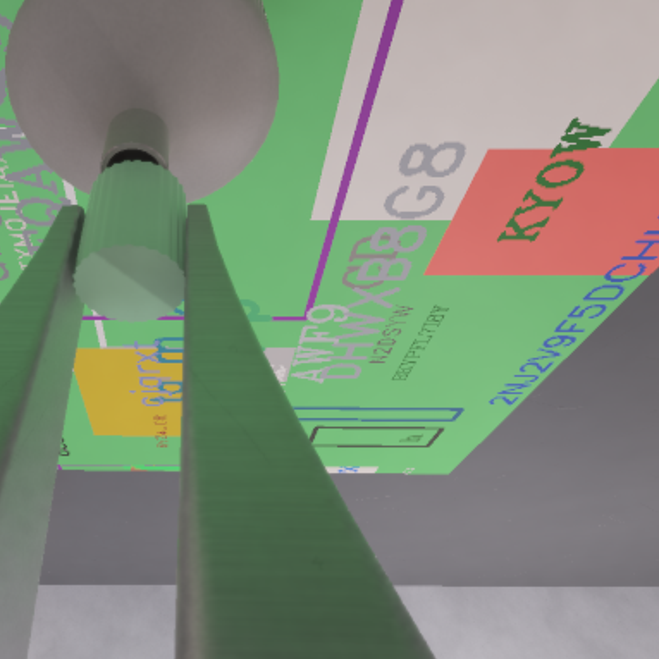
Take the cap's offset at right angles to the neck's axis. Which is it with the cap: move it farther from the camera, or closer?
Move it closer to the camera, 5.8 mm.
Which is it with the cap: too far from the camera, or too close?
Too far from the camera, 5.8 mm.
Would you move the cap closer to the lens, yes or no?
Yes
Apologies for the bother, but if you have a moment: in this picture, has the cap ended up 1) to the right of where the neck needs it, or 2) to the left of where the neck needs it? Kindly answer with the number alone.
1
